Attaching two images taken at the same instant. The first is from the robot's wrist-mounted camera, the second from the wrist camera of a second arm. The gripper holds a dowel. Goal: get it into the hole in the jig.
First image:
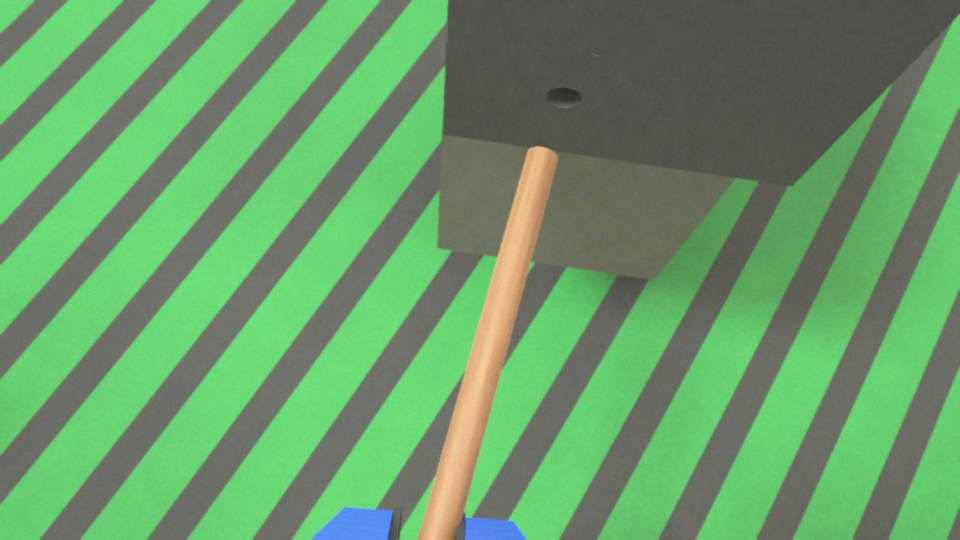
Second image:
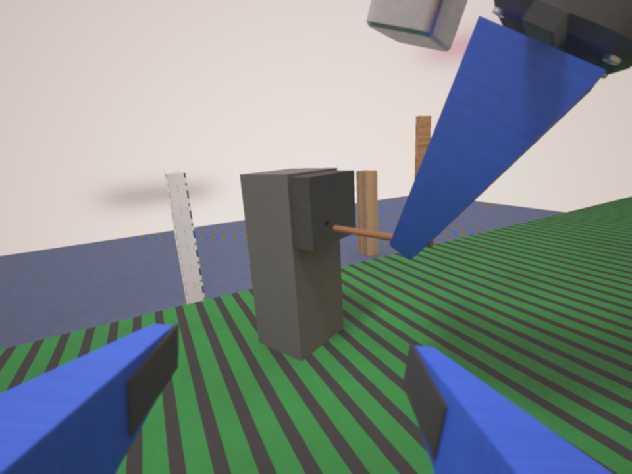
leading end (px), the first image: [542, 155]
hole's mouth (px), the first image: [564, 98]
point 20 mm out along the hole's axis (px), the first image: [548, 236]
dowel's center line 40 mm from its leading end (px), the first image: [460, 453]
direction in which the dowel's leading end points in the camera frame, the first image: [0.26, -0.90, 0.36]
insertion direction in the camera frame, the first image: [0.13, -0.93, 0.35]
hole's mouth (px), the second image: [326, 224]
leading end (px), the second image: [335, 228]
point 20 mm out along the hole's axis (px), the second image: [351, 227]
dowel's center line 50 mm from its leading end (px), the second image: [402, 239]
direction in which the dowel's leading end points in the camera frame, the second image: [-0.70, -0.13, 0.71]
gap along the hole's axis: 8 mm
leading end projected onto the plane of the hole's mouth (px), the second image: [325, 227]
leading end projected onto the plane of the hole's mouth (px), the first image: [549, 102]

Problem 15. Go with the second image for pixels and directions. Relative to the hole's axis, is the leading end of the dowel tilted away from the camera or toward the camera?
away

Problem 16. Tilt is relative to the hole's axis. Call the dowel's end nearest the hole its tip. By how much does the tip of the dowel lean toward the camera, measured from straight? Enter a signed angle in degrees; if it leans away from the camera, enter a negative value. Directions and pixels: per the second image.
-7.7°

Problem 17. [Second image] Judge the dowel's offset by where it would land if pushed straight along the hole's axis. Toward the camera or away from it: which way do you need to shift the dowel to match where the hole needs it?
Away

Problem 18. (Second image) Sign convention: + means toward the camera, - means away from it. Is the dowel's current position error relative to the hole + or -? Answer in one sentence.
The error is +.

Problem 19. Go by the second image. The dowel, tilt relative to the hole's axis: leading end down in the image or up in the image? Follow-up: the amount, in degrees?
up, 1.5°

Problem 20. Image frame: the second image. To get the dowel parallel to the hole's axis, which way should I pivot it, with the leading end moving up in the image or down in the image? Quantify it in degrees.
down, 1.5°
